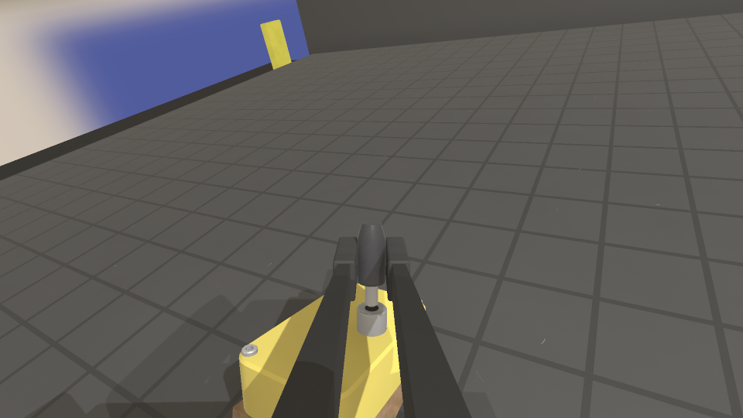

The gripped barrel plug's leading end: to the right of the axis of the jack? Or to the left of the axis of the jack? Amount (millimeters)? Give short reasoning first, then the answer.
Tip at [371, 304], jack at [371, 307]
Gap along the axis ≈ 1.4 mm
Pushed straight in, it lands at [371, 307]
Its miss has a component of 0.2 px left
Scale that way ≈ 2.39 px/mm
Offset = 0.2 / 2.39 = 0.1 mm
Final answer: left, 0.1 mm
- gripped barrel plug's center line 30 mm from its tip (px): [371, 236]
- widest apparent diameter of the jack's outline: 14 px
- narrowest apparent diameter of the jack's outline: 7 px
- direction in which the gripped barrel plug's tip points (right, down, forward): [0.00, 0.97, 0.25]
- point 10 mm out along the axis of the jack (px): [371, 286]
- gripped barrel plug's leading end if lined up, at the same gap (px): [371, 304]
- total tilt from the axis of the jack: 0°
